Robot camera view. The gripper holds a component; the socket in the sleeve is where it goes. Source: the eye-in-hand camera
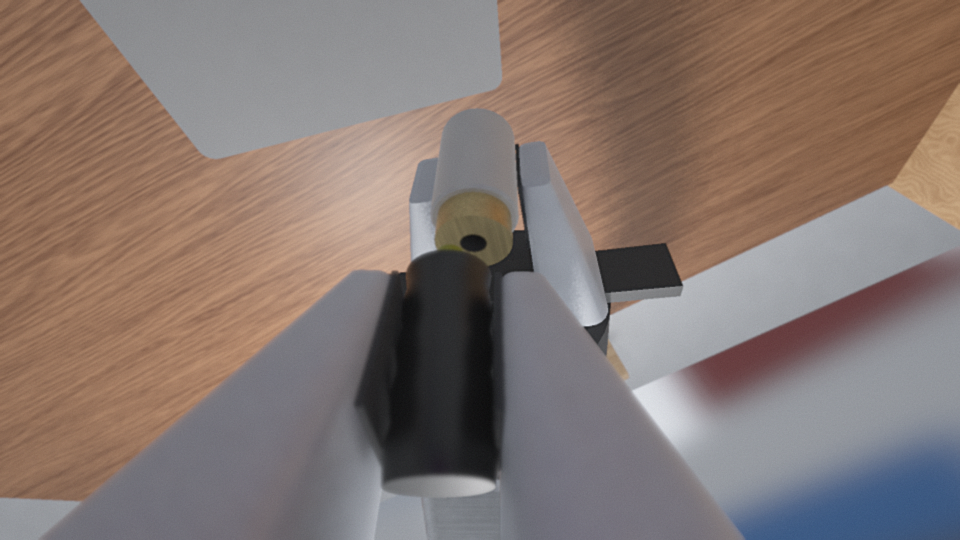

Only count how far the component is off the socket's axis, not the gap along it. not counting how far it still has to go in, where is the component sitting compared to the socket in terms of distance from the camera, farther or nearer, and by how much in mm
nearer, 3.9 mm
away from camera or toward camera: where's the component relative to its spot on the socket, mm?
toward camera, 3.9 mm
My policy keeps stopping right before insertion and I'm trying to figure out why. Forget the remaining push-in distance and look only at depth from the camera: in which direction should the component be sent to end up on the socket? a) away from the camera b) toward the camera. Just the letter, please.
a
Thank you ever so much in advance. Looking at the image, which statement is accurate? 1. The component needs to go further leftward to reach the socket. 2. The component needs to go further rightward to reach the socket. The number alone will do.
2
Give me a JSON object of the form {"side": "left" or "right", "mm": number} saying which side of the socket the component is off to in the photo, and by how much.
{"side": "left", "mm": 4.2}
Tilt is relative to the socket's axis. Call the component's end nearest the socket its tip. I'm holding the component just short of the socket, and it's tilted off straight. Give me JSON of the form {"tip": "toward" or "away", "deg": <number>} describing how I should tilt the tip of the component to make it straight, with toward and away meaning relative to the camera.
{"tip": "toward", "deg": 2}
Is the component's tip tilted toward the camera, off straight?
No.
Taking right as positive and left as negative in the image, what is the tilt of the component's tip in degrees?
-2°
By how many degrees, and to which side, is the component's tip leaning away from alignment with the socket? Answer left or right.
2 degrees, left
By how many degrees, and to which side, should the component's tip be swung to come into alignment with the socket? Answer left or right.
2 degrees, right
